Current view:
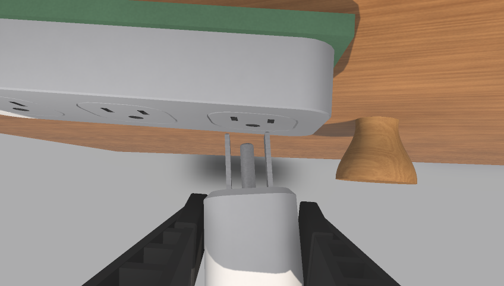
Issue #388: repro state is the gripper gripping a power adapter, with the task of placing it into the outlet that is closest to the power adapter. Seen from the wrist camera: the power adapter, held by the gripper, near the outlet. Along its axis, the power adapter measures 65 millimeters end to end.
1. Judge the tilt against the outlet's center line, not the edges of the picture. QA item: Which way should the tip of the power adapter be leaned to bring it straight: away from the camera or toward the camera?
The tip should be leaned 9.4° toward the camera.
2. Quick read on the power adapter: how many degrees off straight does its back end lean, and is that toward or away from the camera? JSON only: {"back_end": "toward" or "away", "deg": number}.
{"back_end": "toward", "deg": 9.4}
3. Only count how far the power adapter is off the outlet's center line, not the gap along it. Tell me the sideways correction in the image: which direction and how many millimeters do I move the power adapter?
Right, 1.6 mm
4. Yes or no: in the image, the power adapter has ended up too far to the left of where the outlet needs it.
Yes
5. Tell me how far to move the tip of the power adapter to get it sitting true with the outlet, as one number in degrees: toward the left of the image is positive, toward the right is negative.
-6.9°
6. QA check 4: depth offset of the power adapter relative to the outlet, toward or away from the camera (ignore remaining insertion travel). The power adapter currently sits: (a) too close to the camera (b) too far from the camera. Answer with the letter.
a
